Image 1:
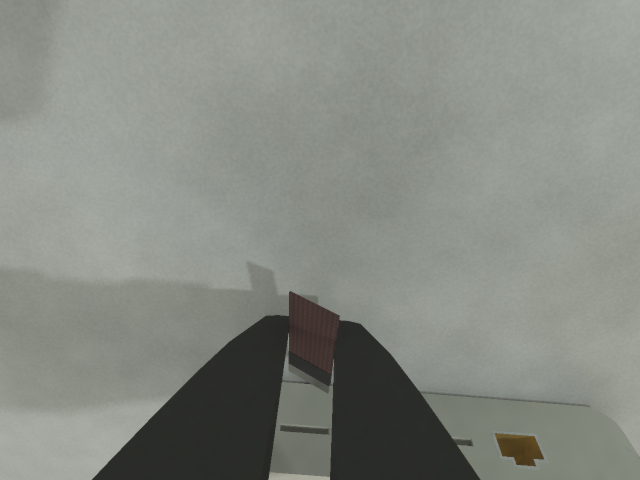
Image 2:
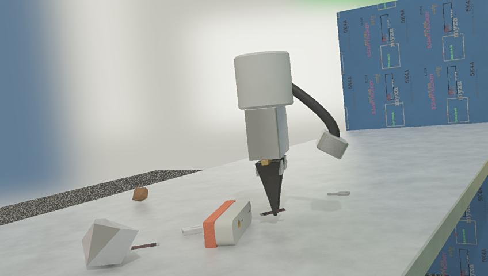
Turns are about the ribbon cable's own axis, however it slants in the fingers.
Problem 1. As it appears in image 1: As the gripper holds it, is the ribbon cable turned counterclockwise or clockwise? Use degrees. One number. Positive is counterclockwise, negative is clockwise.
-28
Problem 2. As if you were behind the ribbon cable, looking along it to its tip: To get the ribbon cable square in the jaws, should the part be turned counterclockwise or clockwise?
counterclockwise
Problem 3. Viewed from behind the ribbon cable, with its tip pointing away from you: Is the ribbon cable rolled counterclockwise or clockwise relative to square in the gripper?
clockwise
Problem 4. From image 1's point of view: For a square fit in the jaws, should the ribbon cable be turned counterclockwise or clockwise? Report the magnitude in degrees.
counterclockwise, 28°
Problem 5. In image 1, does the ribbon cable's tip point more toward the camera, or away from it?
away
